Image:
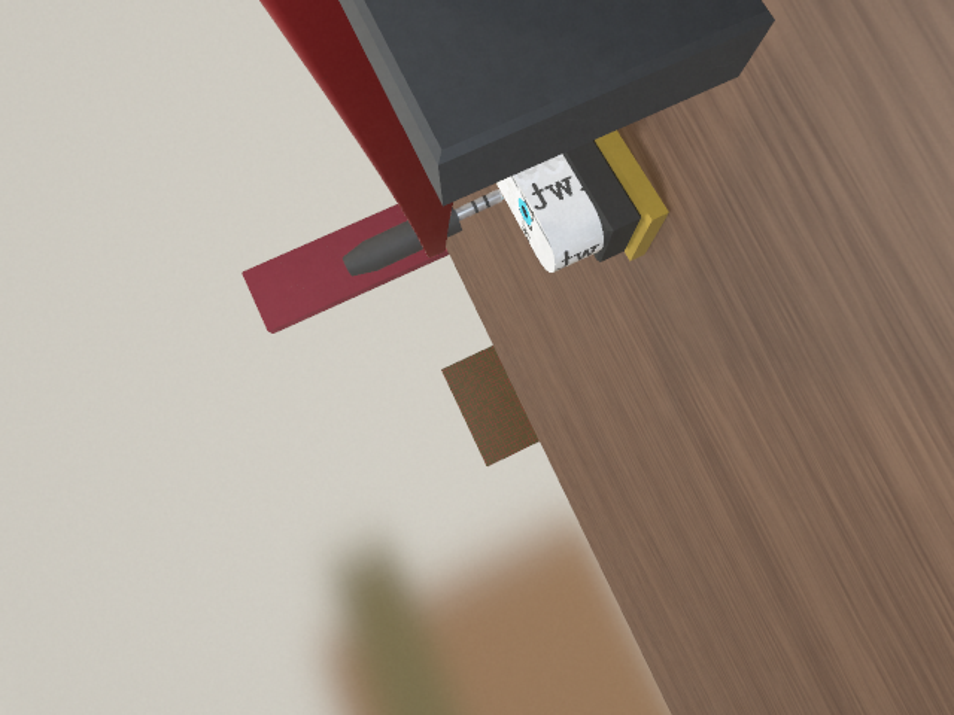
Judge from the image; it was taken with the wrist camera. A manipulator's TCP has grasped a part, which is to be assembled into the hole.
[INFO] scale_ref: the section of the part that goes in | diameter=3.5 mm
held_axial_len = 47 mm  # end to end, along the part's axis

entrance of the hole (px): (524, 211)
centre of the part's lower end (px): (501, 194)
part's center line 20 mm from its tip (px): (436, 225)
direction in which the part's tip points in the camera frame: [0.90, -0.43, 0.00]
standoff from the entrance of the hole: 4.7 mm
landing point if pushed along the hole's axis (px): (516, 187)
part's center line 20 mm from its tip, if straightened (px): (435, 223)

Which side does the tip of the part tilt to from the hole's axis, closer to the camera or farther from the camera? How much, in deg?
4.6 deg closer

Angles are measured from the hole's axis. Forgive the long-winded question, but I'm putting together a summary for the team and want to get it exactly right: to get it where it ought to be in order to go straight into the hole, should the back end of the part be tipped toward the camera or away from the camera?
Toward

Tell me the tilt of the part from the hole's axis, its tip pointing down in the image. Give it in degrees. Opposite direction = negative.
-1.1
